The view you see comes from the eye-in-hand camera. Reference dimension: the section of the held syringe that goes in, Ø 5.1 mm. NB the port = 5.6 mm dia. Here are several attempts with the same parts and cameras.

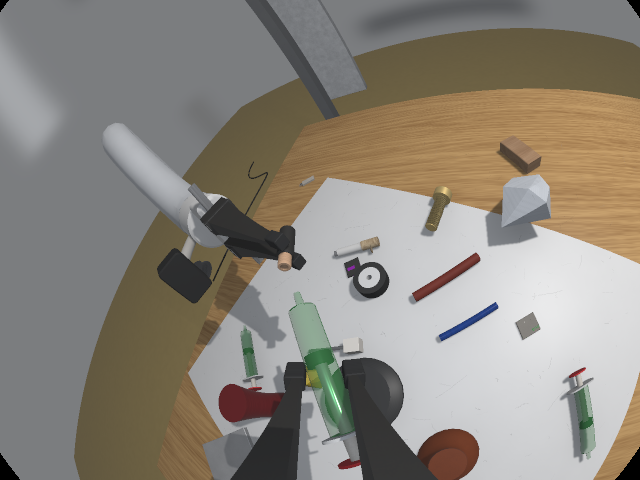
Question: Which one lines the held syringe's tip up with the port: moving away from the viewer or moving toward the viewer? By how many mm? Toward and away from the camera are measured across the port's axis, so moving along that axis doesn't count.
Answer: away, 2 mm
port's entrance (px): x=284, y=267
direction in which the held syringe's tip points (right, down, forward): [-0.31, -0.68, 0.67]

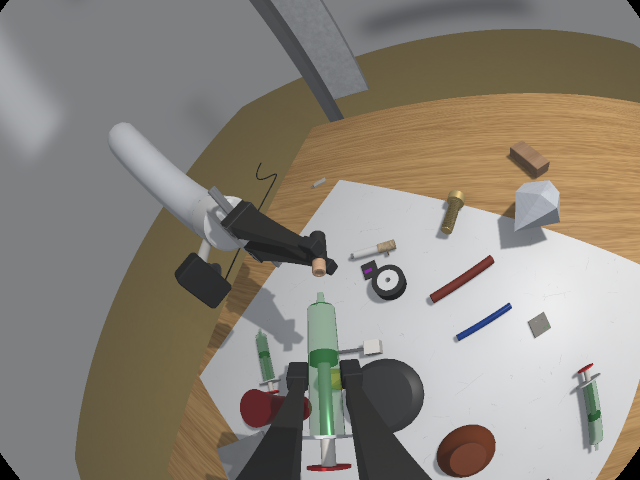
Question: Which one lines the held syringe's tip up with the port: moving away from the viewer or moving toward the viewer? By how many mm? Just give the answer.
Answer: 0 mm
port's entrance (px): x=319, y=273
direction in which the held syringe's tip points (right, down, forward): [-0.03, -0.64, 0.76]

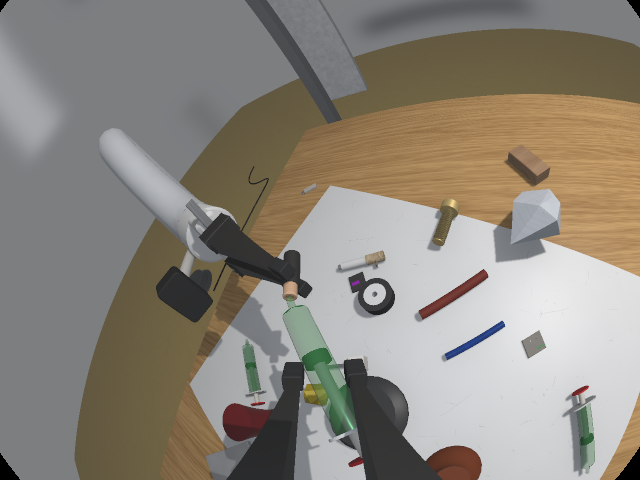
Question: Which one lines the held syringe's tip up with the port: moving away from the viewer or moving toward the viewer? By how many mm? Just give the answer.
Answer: away, 3 mm
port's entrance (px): x=289, y=297
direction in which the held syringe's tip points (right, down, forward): [-0.40, -0.59, 0.70]

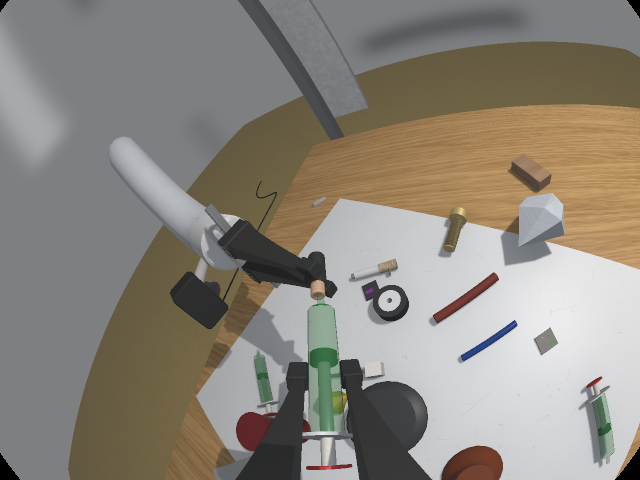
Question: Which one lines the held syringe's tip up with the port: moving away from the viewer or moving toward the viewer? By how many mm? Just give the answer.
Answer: 0 mm
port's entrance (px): x=318, y=296
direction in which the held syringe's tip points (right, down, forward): [-0.03, -0.58, 0.81]
